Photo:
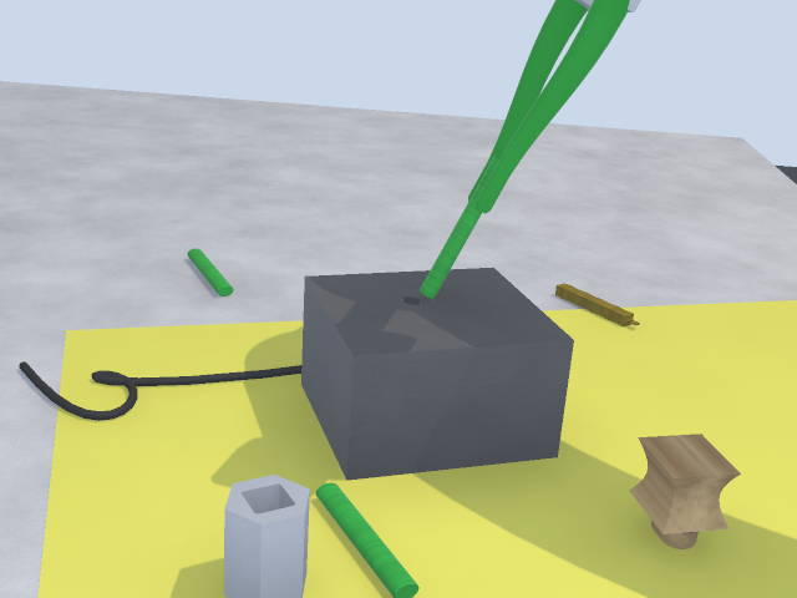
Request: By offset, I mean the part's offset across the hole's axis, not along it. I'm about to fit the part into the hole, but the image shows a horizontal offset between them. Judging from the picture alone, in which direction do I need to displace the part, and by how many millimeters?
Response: Left, 6 mm.
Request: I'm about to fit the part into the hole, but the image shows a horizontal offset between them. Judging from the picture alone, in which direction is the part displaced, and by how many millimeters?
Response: Right, 6 mm.
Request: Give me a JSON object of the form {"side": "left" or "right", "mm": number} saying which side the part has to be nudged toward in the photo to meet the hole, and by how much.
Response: {"side": "left", "mm": 6}
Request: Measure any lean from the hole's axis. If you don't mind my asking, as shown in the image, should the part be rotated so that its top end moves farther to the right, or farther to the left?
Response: Its top end should move 24° farther to the left.
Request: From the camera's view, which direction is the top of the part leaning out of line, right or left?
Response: Right
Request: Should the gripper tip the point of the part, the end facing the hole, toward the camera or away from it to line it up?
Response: Away from it
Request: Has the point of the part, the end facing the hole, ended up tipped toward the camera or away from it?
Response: Toward the camera
